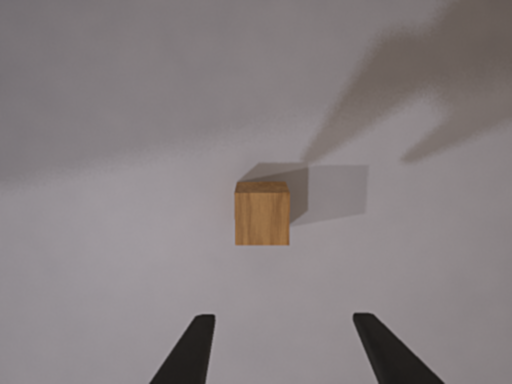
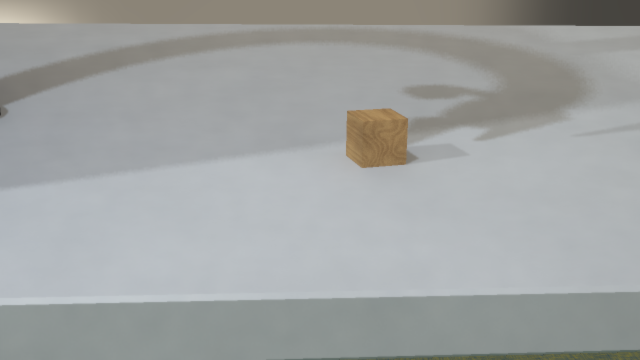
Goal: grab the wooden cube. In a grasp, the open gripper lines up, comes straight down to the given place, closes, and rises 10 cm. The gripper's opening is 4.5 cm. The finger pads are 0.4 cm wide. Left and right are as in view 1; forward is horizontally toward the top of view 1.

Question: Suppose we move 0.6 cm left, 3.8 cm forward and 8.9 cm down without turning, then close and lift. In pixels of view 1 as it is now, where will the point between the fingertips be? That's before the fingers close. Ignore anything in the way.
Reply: (261, 163)

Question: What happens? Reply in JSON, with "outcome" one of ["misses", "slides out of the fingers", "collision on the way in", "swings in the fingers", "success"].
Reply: {"outcome": "misses"}

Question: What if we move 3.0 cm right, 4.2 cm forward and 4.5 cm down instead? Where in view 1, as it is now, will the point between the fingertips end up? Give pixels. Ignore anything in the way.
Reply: (349, 169)

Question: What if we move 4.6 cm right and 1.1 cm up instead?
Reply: (441, 338)

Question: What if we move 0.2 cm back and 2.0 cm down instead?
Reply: (280, 293)

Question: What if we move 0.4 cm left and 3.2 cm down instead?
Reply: (268, 274)
